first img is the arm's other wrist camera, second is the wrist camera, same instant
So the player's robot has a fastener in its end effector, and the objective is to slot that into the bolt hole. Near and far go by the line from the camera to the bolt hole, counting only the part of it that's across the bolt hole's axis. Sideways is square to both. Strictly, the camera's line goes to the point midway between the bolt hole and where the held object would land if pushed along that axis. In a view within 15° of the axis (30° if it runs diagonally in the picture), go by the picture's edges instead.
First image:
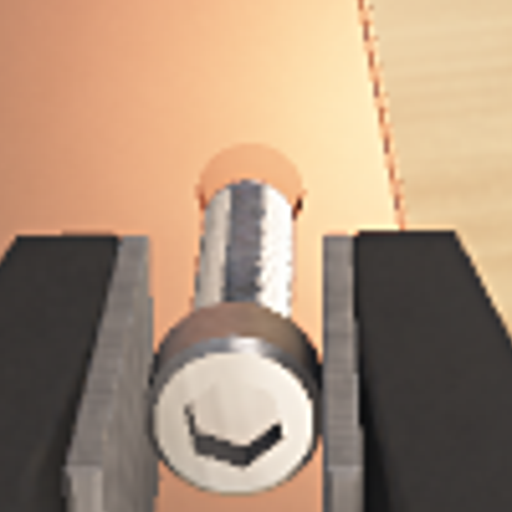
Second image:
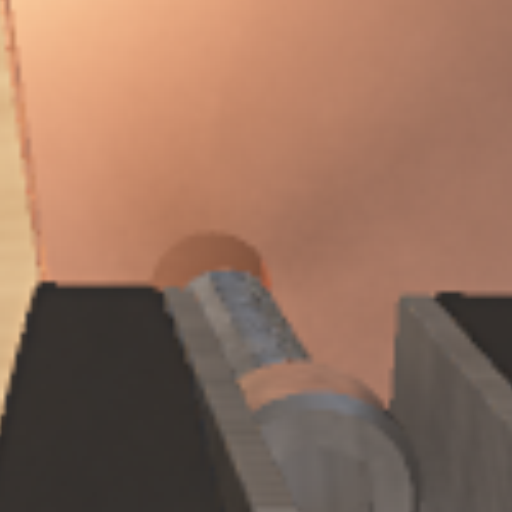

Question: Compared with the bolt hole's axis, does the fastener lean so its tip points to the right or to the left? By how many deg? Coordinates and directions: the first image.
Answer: 0°

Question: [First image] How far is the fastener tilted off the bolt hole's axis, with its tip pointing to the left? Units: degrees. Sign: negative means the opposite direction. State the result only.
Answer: 0
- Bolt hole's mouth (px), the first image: [250, 193]
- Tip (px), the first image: [248, 220]
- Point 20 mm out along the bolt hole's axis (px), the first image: [243, 283]
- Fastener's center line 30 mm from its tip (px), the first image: [237, 376]
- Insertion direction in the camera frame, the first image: [0.03, -0.39, 0.92]
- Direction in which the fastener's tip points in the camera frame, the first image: [0.02, -0.39, 0.92]
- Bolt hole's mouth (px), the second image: [210, 290]
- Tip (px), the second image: [222, 318]
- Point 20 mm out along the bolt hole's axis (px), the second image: [250, 366]
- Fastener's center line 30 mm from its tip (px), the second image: [293, 456]
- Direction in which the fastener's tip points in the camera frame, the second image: [0.02, -0.20, 0.98]
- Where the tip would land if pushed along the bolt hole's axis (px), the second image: [209, 292]
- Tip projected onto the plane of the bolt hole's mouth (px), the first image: [251, 190]

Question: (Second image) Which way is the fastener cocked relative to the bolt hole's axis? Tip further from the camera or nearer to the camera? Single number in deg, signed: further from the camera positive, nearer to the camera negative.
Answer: 0
